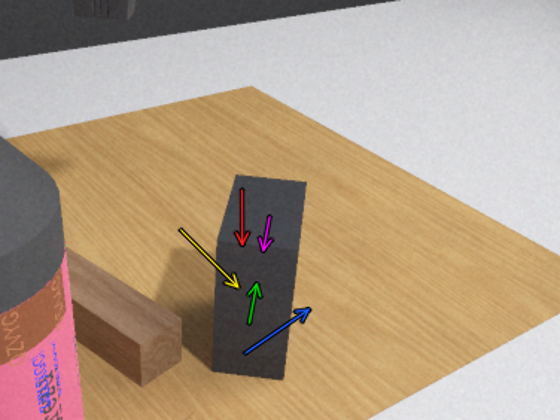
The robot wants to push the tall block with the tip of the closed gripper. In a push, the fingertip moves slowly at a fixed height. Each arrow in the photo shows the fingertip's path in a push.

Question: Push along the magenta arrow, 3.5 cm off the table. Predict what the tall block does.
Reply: It slides along with almost no turn.
